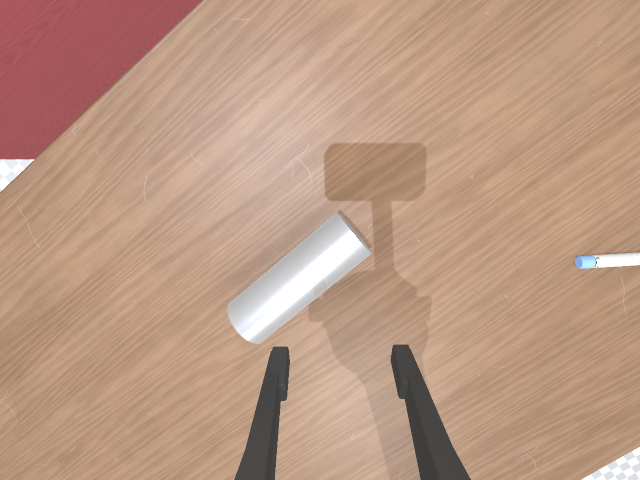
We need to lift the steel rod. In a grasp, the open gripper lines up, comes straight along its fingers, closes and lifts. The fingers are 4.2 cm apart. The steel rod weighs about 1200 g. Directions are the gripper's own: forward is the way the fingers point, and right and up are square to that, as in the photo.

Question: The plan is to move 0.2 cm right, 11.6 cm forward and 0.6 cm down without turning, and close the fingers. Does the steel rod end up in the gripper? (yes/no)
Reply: no
